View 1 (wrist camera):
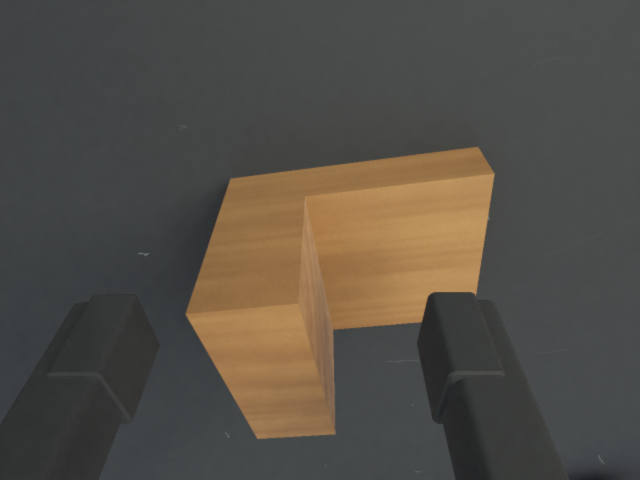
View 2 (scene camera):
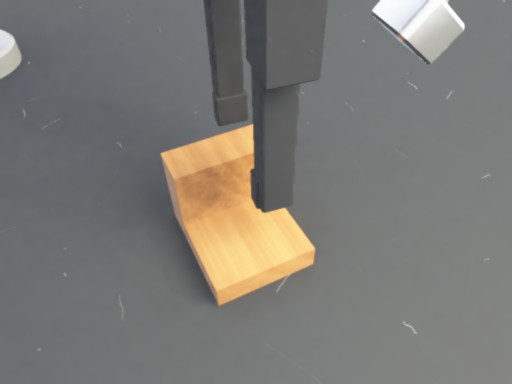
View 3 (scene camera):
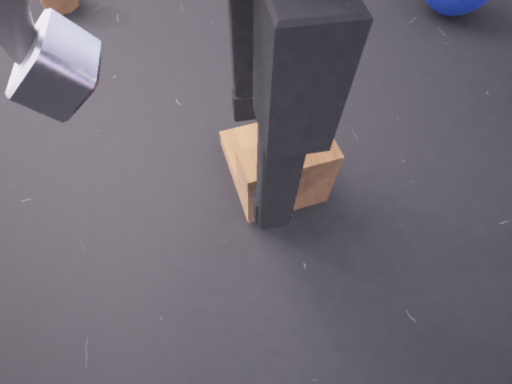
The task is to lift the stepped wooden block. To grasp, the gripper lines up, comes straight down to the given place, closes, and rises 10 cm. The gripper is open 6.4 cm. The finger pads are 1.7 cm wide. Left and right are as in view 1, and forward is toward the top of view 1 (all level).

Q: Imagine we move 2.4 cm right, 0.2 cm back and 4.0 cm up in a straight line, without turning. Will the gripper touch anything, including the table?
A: No.
